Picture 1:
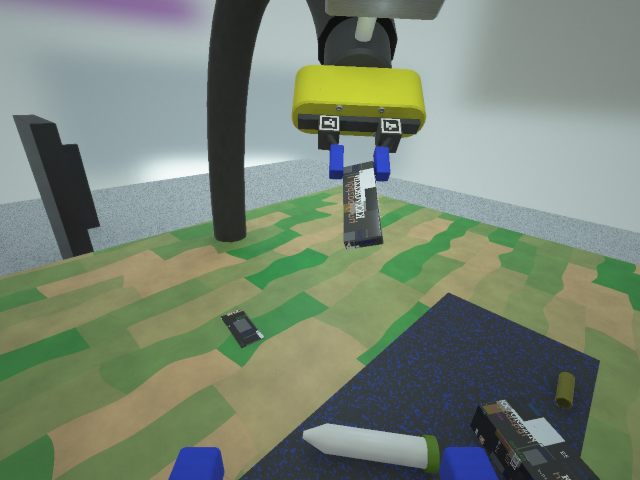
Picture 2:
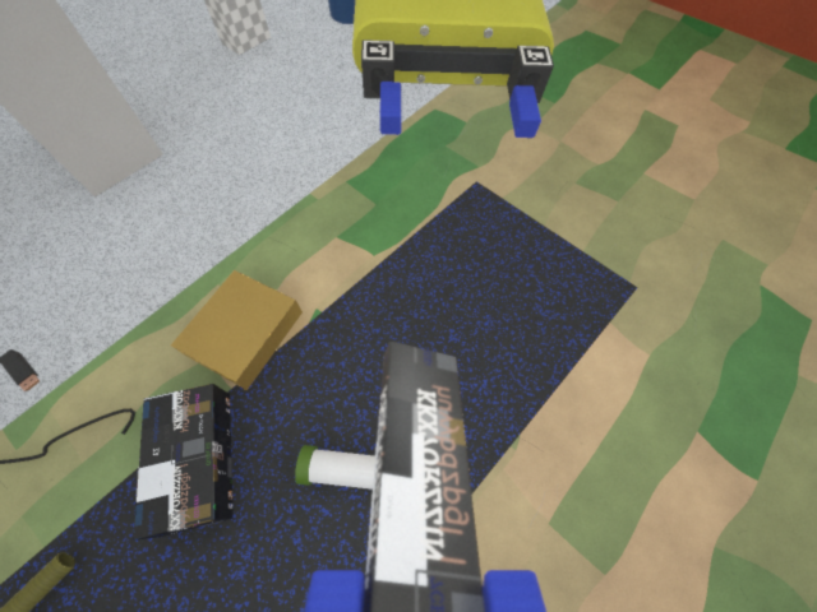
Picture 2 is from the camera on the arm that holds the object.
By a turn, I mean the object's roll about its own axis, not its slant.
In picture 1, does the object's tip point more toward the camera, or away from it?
Toward
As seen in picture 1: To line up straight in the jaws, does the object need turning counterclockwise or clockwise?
Clockwise
